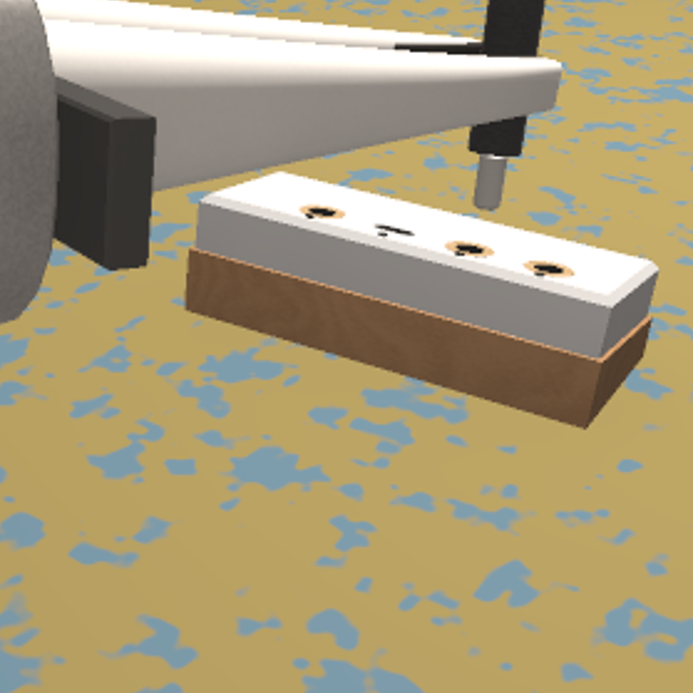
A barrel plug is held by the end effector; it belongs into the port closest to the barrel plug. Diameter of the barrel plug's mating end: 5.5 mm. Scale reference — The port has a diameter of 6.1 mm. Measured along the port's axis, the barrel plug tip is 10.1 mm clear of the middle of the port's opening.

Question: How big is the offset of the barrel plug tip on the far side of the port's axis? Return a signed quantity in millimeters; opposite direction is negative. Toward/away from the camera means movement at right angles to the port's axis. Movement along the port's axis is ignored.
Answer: -6
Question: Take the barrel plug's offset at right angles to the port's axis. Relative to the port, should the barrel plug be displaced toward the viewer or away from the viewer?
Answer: Away from the viewer
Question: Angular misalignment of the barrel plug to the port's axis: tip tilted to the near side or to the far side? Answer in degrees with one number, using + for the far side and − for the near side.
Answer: -2
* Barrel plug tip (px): [485, 208]
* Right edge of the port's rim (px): [484, 251]
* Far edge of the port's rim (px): [470, 245]
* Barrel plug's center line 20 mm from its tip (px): [501, 103]
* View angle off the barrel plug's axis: 79 degrees
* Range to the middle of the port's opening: 28.4 cm
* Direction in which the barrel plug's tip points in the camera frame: [-0.07, 0.88, 0.46]
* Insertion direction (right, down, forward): [-0.10, 0.86, 0.50]
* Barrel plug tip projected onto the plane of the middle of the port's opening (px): [476, 257]
